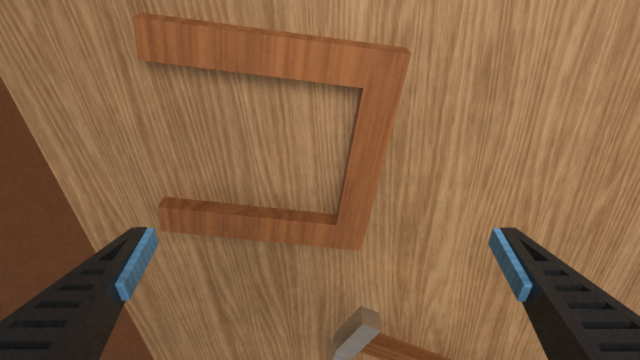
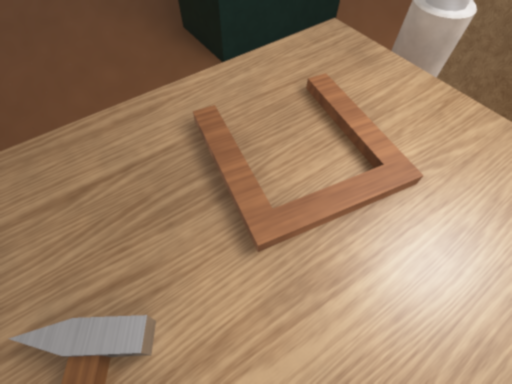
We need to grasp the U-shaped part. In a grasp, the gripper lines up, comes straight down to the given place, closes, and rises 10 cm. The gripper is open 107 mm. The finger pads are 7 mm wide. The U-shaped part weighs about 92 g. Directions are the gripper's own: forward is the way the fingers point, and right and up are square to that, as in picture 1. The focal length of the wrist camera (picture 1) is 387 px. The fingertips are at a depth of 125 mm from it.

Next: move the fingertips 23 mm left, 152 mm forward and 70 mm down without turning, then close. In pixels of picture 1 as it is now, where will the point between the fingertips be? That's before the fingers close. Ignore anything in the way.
[291, 168]

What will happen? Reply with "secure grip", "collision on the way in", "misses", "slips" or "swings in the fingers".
collision on the way in

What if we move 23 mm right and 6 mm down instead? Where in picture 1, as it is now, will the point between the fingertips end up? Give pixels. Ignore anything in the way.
[391, 249]

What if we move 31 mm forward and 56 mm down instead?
[322, 281]

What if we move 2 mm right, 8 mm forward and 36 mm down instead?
[329, 291]

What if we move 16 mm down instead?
[322, 270]
